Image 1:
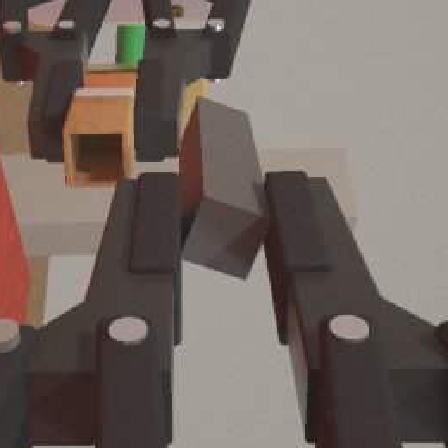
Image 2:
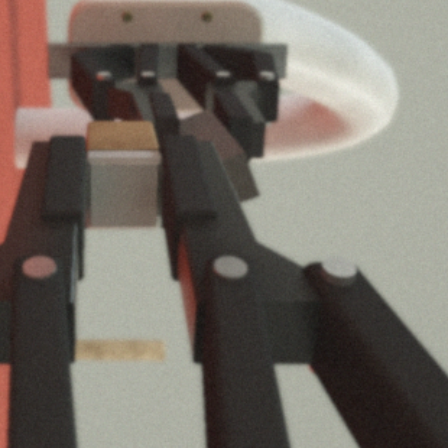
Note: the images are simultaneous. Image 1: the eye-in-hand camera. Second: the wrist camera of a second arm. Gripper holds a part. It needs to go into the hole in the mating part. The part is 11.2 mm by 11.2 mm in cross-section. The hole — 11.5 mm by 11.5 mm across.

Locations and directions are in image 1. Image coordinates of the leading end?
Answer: [213, 127]

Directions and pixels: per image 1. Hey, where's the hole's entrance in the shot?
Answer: [96, 158]

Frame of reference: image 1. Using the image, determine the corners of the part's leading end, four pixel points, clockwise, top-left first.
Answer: [198, 95], [247, 113], [228, 159], [179, 142]

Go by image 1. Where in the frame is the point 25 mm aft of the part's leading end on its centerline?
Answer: [218, 172]

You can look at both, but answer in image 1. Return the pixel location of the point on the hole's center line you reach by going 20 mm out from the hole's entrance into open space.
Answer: [87, 203]

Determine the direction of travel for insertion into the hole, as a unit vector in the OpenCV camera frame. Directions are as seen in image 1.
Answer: [0.00, -0.38, 0.93]

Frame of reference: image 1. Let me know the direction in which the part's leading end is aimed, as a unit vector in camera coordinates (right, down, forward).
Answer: [0.00, -0.29, 0.96]

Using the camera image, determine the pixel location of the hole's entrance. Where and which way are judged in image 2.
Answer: [119, 152]

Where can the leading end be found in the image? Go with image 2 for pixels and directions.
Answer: [229, 182]

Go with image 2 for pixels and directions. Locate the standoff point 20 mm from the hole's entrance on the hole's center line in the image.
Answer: [116, 125]

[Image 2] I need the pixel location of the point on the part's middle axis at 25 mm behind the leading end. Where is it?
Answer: [212, 154]

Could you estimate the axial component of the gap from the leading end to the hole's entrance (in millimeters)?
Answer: 3.5

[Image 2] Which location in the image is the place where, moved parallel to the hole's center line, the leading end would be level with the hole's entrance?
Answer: [232, 188]

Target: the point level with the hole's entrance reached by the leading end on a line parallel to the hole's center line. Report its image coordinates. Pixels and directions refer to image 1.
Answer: [212, 121]

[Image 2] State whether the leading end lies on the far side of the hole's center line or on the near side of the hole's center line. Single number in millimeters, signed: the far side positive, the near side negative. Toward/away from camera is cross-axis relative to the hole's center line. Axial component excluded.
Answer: 15.9

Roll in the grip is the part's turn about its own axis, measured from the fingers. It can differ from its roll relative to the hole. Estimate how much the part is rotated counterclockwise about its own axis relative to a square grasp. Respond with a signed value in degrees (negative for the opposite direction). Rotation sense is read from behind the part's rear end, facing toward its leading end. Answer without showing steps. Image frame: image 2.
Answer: -20.9

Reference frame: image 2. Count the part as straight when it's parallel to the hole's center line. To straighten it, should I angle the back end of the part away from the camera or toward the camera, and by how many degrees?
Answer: Toward the camera, 4.9 degrees

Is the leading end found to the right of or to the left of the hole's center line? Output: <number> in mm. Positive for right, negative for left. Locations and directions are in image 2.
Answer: 21.7

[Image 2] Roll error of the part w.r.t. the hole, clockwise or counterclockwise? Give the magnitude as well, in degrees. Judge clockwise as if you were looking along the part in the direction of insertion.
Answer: 20.9° clockwise
